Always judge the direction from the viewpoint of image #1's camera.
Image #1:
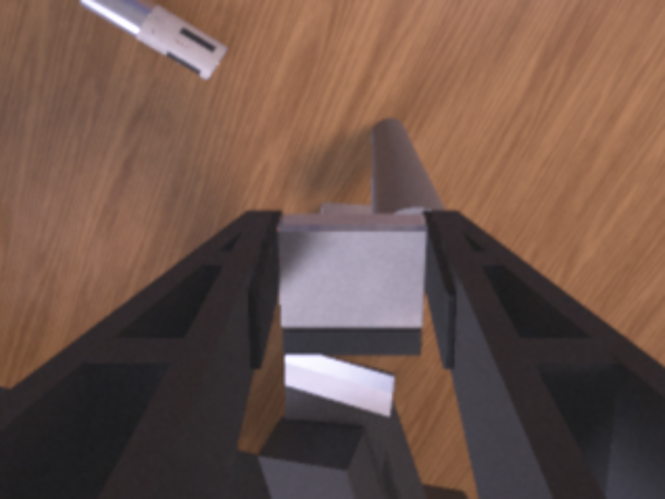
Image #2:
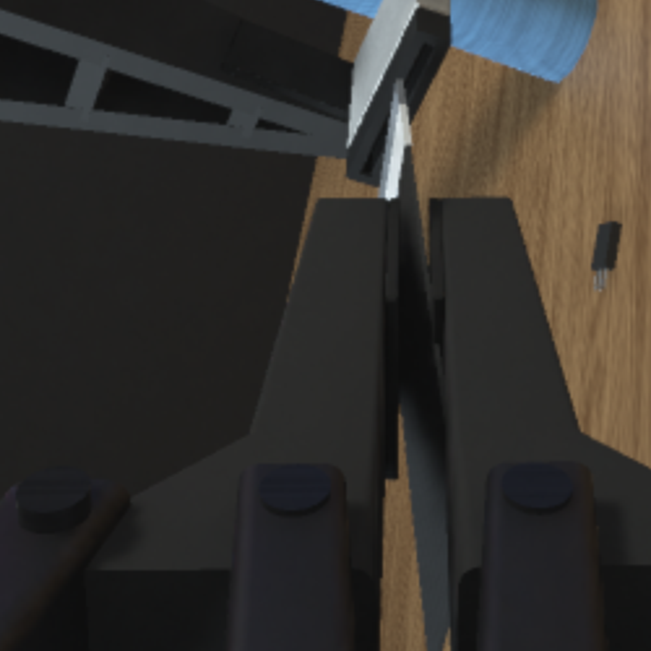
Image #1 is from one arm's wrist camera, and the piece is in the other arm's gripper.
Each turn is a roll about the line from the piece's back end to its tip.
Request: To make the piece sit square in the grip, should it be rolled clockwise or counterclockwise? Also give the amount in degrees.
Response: clockwise, 7°
